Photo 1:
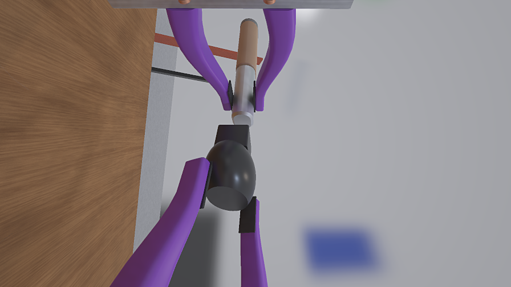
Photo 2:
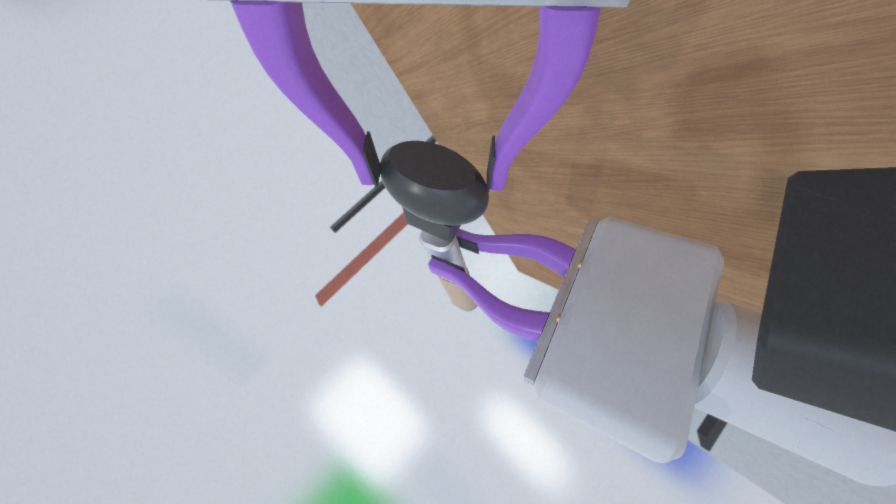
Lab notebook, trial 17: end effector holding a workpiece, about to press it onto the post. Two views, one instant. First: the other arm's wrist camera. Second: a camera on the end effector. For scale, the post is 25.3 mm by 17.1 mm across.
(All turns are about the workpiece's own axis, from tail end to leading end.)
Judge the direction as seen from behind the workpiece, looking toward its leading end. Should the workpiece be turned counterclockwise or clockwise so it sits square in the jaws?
Counterclockwise

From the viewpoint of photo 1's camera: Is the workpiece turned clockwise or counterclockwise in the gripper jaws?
Clockwise

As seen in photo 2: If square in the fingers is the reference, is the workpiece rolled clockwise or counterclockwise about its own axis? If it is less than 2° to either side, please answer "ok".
Clockwise

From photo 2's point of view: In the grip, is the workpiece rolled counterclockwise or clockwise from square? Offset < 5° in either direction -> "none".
Clockwise
